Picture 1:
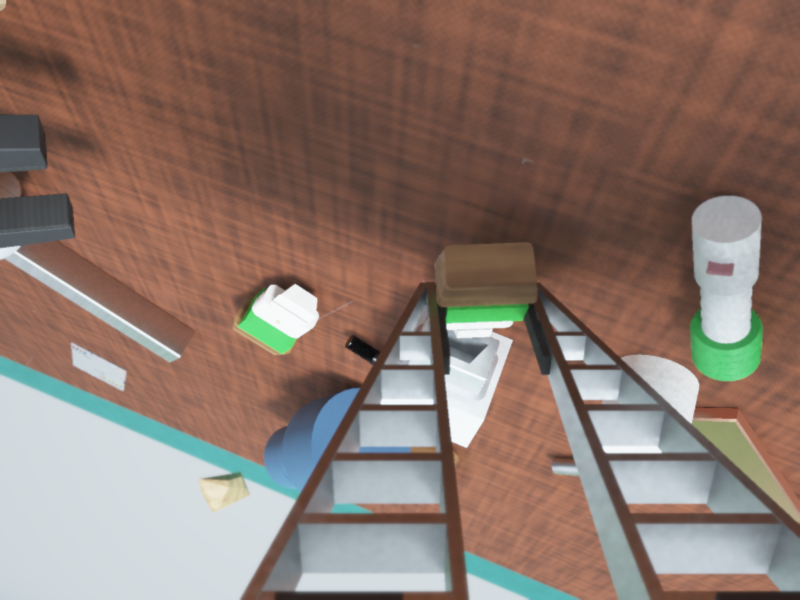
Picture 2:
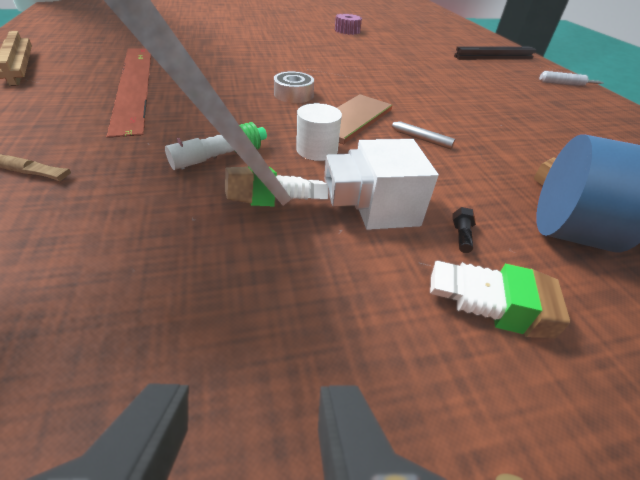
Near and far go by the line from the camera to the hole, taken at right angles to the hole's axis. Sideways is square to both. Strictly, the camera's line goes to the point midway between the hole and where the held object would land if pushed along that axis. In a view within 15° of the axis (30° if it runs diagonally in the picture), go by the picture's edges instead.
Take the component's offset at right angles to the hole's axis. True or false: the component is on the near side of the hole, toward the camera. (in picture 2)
False

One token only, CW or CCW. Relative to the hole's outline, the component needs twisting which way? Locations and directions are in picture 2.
CW

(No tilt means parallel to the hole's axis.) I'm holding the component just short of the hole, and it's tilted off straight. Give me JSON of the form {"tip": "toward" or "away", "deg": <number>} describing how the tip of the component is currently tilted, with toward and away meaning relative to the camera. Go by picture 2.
{"tip": "away", "deg": 8}

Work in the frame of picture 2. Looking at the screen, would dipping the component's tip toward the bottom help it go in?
No

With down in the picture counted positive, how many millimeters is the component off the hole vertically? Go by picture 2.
4 mm

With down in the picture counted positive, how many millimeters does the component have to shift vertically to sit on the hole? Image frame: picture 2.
-4 mm

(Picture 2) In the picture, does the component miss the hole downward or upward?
It misses downward in the picture.
